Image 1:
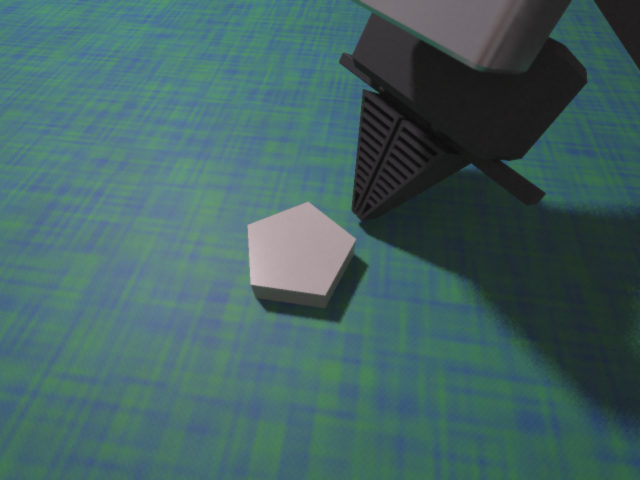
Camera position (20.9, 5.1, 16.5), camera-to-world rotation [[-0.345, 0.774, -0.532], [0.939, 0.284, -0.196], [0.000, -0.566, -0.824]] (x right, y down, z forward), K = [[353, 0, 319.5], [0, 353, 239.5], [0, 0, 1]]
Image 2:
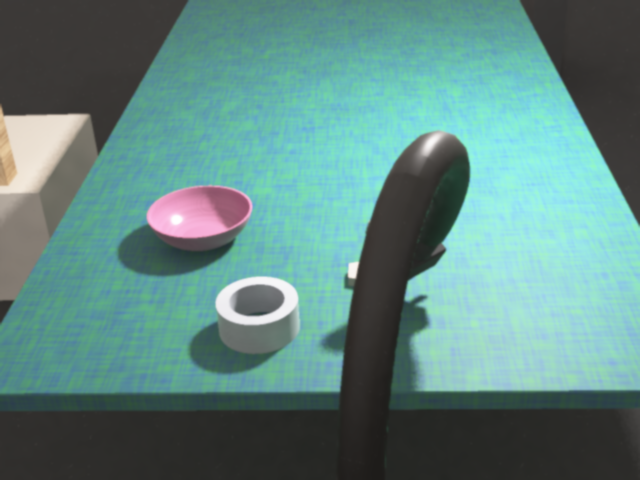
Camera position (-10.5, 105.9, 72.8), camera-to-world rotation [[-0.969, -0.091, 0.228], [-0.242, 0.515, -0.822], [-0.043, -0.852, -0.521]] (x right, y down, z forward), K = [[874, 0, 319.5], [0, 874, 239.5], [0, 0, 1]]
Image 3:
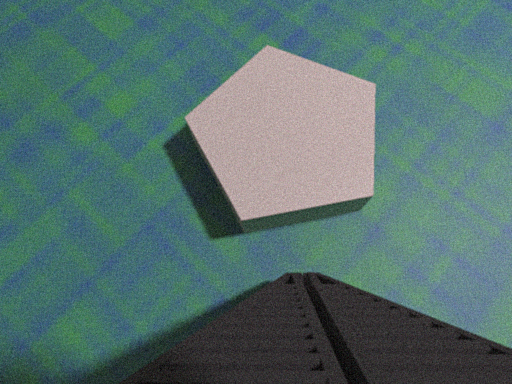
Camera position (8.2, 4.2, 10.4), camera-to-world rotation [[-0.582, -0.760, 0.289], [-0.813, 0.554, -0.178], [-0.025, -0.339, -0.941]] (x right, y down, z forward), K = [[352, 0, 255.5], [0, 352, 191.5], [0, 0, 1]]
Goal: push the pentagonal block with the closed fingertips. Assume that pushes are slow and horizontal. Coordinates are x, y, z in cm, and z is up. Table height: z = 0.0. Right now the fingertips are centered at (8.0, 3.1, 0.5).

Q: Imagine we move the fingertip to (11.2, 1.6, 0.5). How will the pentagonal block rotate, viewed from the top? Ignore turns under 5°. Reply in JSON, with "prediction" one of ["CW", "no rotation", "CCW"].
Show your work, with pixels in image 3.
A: The push goes from (302, 298) to (275, 180).
In image 3, it goes mostly up.
The center of mass is at (286, 139).
The push's line passes left of the center of mass.
Pushing up, left of the center of mass, turns it clockwise.
Answer: {"prediction": "CW"}
